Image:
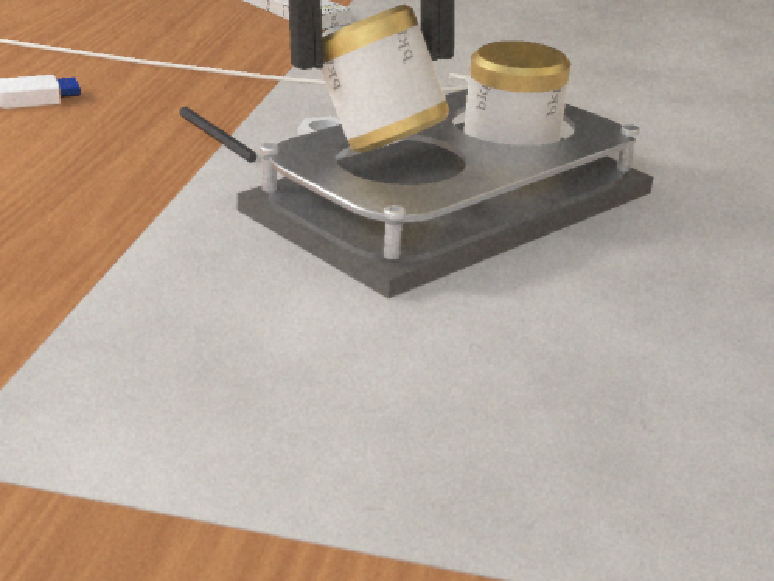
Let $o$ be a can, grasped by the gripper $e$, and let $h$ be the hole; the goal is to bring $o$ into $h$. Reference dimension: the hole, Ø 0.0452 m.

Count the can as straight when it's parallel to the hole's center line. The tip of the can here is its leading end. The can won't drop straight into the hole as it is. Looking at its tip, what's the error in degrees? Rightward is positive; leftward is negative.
+24°
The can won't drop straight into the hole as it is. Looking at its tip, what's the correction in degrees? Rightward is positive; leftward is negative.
-24°
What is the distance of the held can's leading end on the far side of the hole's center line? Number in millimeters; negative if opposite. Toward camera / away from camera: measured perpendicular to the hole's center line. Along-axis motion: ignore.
0.0
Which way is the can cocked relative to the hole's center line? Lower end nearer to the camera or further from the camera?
Nearer
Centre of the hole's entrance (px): (400, 157)
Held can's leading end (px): (402, 135)
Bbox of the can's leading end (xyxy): [358, 118, 445, 153]
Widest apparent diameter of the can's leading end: 93 px
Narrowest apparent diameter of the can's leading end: 6 px
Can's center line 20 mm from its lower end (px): (381, 78)
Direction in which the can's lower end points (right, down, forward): [0.37, 0.90, 0.22]
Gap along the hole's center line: 7.9 mm
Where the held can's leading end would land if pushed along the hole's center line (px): (400, 157)
